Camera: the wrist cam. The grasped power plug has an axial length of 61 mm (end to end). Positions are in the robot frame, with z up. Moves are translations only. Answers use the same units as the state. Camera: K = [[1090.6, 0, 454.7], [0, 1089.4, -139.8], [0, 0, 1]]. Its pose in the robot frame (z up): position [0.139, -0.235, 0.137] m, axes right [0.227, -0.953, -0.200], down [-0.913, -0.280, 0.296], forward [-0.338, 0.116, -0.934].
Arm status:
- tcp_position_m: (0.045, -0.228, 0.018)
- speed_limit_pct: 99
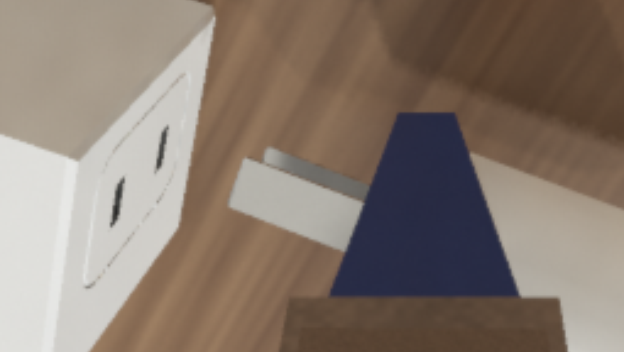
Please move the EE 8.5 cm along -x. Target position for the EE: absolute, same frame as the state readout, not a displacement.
(-0.040, -0.228, 0.018)
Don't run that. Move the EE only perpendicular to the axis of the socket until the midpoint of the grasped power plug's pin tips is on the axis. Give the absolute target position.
(0.040, -0.228, 0.018)
